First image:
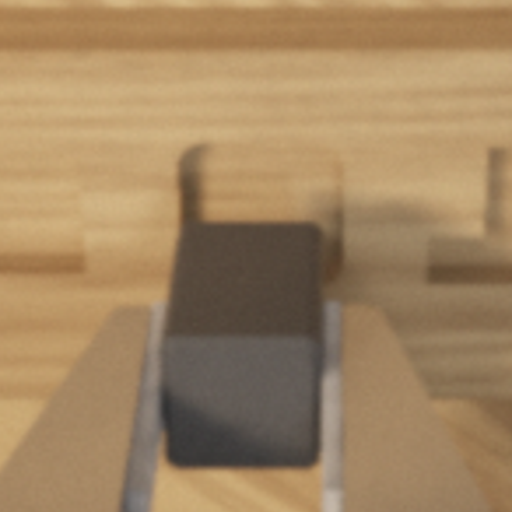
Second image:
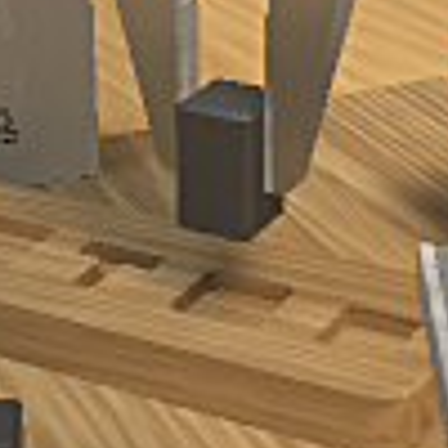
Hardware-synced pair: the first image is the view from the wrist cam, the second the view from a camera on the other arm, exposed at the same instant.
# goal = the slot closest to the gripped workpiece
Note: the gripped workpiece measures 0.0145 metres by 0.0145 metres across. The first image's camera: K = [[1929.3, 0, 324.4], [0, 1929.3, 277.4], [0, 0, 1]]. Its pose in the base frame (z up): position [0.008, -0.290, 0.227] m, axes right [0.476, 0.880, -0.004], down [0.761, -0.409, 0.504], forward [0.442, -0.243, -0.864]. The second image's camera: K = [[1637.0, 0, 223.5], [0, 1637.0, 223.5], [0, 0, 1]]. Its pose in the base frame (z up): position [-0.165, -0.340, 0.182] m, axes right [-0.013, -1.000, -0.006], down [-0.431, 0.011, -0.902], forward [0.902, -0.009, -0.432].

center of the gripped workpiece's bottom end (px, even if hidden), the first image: (252, 279)
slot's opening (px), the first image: (261, 216)
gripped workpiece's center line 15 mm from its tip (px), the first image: (245, 360)
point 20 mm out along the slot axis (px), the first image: (254, 312)
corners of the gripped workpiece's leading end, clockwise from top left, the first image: (186, 223), (315, 224), (315, 333), (191, 333)
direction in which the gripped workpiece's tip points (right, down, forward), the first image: [0.01, -0.50, 0.86]
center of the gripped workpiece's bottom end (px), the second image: (230, 221)
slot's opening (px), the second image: (232, 297)
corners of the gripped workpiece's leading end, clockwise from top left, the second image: (180, 228), (215, 200), (279, 214), (246, 243)
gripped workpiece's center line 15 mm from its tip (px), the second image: (230, 141)
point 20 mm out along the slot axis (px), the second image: (232, 195)
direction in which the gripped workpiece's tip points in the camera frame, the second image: [0.00, 0.90, 0.43]
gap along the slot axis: 15.7 mm
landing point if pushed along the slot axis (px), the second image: (231, 301)
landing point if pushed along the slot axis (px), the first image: (257, 206)
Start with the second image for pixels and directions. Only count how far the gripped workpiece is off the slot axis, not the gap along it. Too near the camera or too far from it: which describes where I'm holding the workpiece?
Too near the camera.
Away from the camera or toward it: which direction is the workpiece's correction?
Away from the camera.
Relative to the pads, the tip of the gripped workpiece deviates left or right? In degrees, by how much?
1 degree left
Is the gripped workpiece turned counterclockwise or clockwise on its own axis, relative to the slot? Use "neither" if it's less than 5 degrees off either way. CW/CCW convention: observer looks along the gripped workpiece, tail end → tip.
neither
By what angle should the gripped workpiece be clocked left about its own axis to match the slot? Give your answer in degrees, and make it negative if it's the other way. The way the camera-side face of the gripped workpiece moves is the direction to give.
0
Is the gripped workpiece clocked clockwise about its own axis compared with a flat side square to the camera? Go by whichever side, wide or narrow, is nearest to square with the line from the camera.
yes
